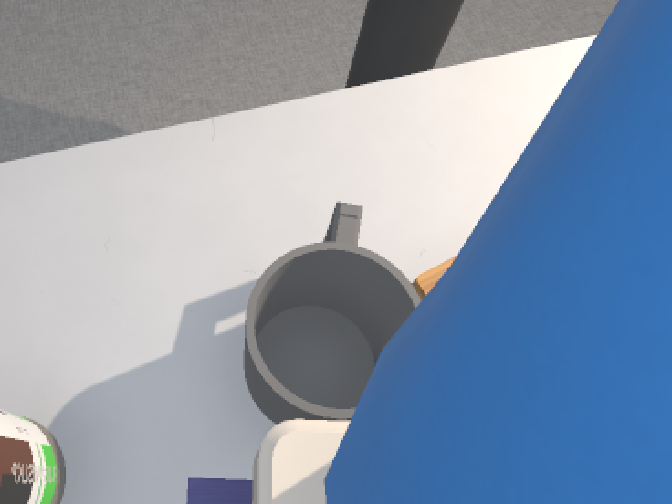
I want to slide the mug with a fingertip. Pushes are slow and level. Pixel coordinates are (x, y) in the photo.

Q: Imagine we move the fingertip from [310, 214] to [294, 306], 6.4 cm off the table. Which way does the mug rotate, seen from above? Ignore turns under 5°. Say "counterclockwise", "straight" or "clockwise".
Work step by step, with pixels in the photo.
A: In the photo, it goes mostly down.
The center of mass is at [322, 338]. Projected to the push's height, it's at [333, 319].
The push's line passes left of the center of mass.
Pushing down, left of the center of mass, turns it counterclockwise.
Answer: counterclockwise
